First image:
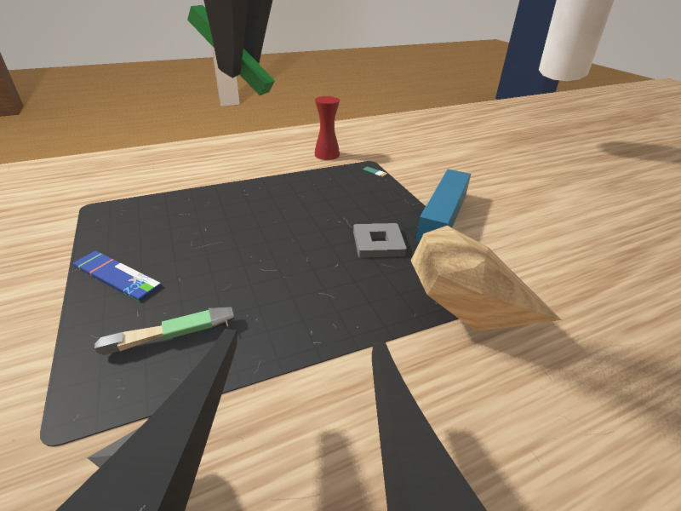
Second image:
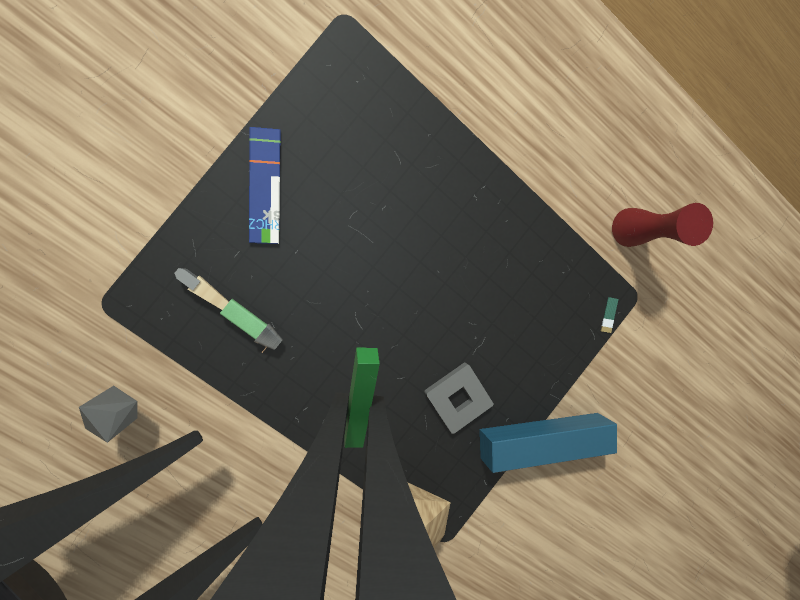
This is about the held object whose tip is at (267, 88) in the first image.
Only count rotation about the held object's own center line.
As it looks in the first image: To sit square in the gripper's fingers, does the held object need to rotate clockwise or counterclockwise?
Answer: counterclockwise

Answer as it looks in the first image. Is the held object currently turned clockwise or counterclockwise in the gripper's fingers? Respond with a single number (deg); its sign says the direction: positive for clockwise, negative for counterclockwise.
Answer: 8.6

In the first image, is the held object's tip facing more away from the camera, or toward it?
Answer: toward

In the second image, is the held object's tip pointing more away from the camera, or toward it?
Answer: away
